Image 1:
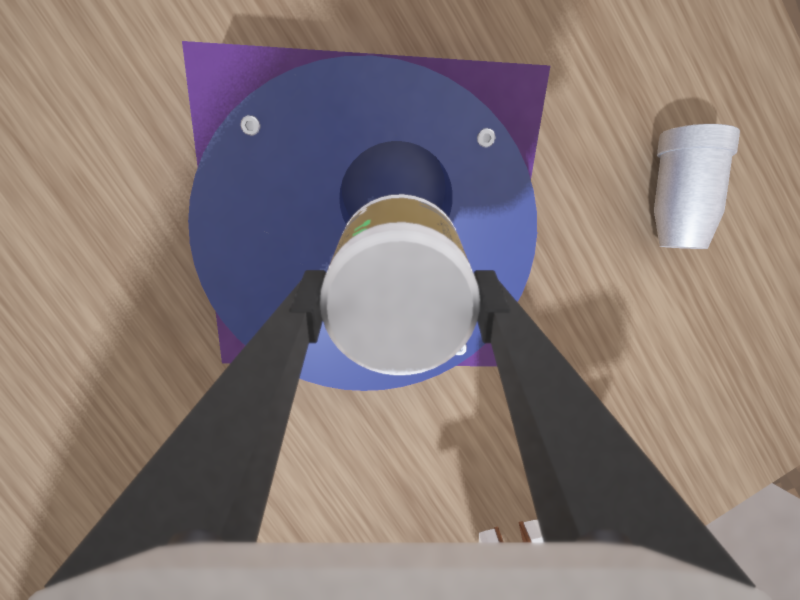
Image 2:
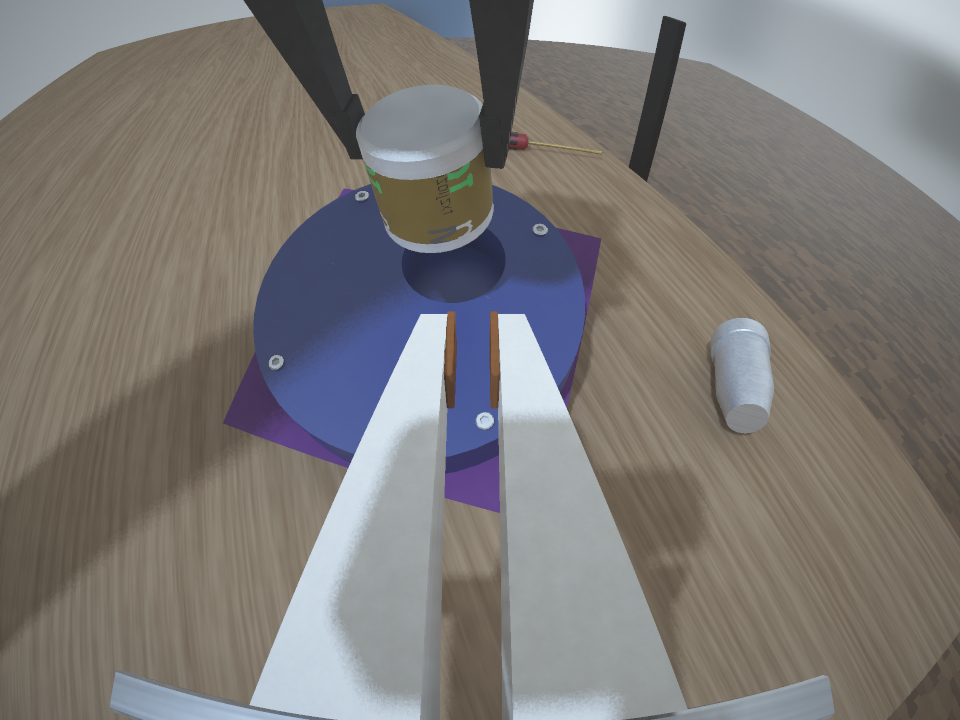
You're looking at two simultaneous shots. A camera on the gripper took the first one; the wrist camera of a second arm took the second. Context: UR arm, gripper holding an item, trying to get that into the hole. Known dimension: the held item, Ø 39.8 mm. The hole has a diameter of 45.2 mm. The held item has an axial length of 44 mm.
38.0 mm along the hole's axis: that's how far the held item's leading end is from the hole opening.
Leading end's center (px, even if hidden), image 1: [399, 253]
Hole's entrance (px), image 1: [396, 200]
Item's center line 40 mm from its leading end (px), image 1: [399, 303]
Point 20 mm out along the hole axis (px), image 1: [399, 213]
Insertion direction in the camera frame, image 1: [-0.07, -0.42, 0.90]
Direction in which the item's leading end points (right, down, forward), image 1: [0.00, -0.41, 0.91]
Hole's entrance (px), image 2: [453, 259]
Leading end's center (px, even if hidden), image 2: [438, 214]
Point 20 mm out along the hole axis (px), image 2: [450, 229]
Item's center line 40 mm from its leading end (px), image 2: [421, 126]
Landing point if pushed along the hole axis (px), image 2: [445, 274]
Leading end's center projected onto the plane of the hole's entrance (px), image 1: [393, 222]
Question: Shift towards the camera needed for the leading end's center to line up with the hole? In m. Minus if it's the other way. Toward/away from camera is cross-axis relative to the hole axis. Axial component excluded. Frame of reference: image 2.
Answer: -0.0080
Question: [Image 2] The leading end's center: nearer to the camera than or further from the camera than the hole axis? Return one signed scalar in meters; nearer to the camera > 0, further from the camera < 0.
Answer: 0.0080
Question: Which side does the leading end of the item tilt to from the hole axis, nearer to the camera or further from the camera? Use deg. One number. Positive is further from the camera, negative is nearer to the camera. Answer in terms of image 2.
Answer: -2
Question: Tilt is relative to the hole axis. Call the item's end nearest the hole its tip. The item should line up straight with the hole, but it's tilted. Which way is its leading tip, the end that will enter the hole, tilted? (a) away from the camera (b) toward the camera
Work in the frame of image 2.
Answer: b
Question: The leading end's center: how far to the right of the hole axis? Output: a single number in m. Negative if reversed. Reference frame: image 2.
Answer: -0.0039
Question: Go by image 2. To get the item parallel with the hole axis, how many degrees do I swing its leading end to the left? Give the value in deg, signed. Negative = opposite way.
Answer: 3
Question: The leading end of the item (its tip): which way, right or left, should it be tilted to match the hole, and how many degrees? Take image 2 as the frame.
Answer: Left, 3°
